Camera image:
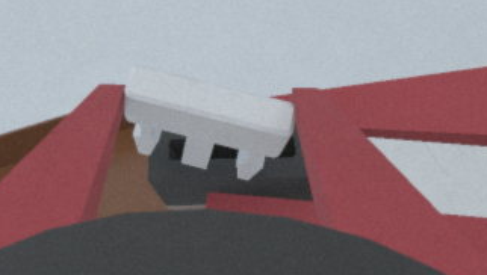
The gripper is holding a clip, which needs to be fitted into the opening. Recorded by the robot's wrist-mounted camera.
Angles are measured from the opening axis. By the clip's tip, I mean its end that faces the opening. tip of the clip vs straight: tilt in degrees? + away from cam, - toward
+6°

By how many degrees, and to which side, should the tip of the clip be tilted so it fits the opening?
12° to the right

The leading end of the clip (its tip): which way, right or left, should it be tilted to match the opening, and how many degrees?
Right, 12°

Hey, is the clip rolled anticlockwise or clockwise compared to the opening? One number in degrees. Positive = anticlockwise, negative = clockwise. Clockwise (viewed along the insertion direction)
-12

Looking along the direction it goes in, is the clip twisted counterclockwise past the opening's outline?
No.

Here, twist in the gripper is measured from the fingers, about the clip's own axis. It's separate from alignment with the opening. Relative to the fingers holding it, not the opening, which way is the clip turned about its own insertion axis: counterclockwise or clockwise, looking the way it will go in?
Clockwise

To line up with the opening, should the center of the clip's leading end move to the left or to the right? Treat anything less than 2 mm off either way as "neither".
right

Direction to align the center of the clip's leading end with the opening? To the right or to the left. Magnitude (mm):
right, 10 mm

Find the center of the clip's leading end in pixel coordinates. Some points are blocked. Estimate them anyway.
(195, 157)

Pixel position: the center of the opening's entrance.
(230, 147)

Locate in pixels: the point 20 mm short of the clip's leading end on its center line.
(201, 134)

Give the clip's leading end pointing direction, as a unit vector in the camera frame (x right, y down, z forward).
[-0.05, 0.44, 0.90]

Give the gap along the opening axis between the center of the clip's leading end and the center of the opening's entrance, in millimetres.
5 mm

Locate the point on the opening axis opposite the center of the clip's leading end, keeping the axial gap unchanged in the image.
(229, 142)

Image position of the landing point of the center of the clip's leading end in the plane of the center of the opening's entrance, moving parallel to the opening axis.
(198, 162)

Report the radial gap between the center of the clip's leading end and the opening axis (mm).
10 mm
